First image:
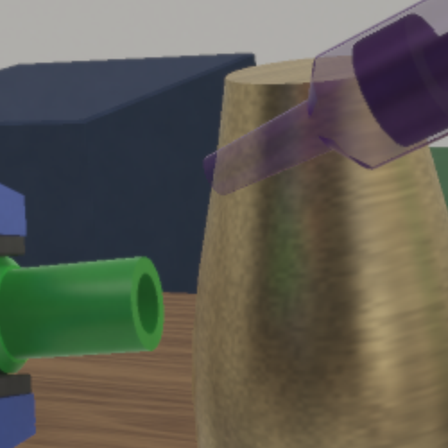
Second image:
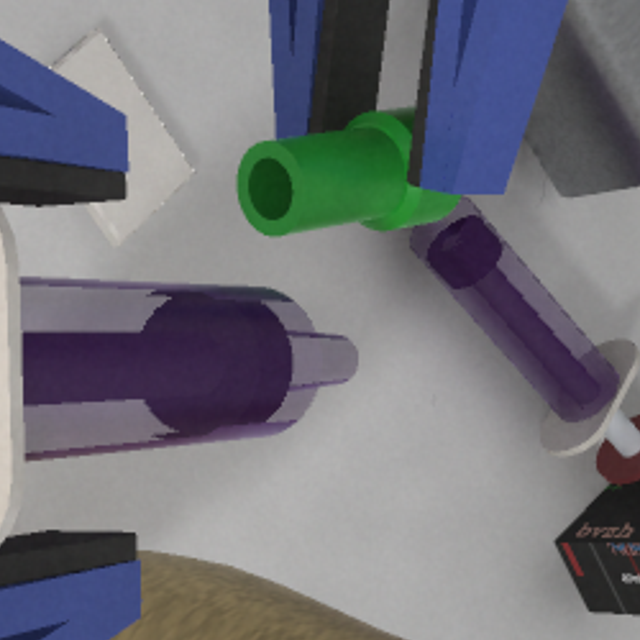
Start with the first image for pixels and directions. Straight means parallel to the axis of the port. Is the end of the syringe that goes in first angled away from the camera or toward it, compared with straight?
away
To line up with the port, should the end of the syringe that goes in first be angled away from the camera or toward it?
toward
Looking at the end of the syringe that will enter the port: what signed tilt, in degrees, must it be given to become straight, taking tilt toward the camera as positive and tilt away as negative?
12°
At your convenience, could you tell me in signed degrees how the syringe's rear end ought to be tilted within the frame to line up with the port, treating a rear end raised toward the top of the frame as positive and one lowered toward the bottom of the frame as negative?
-17°
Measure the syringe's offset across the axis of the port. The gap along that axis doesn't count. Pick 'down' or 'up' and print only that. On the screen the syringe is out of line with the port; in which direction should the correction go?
down
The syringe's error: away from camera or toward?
Away from the camera.
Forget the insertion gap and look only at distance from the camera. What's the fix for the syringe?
Move it toward the camera.
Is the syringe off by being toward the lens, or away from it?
Away from the lens, 14.7 mm.
